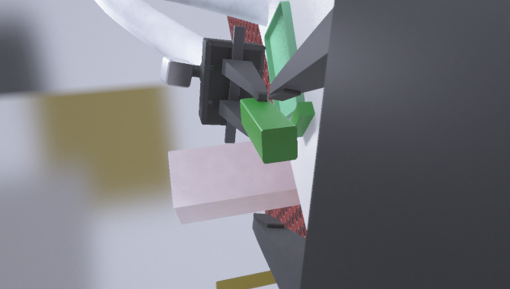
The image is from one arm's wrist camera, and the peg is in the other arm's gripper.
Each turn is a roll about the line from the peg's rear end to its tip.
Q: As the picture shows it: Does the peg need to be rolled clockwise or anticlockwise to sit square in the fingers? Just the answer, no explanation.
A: clockwise
